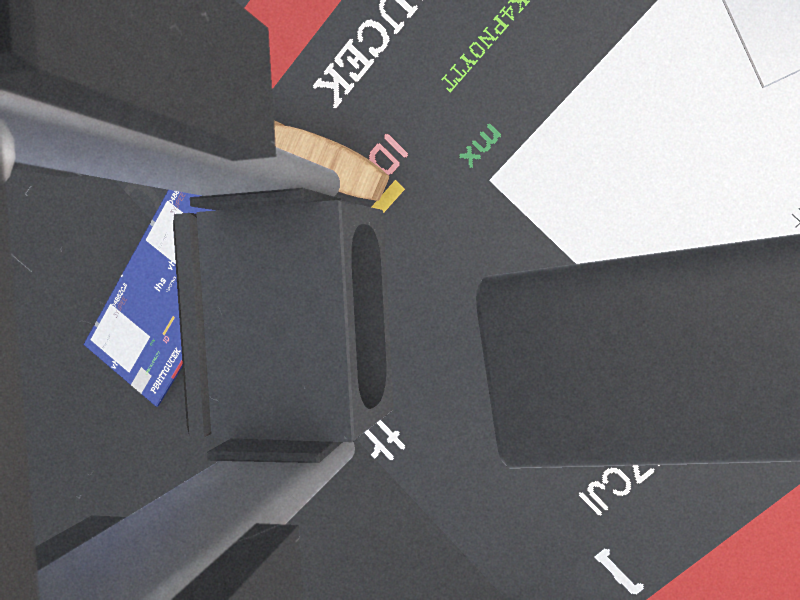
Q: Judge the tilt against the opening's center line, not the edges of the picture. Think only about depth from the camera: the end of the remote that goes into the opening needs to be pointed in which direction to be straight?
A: Toward the camera
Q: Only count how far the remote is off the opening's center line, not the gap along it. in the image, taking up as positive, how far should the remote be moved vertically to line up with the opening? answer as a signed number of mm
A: +10 mm
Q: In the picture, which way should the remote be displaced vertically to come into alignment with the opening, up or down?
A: Up
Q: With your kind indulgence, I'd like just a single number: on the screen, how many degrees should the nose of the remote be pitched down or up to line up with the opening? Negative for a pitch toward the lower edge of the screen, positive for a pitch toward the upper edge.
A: +5°
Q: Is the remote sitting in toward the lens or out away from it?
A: in
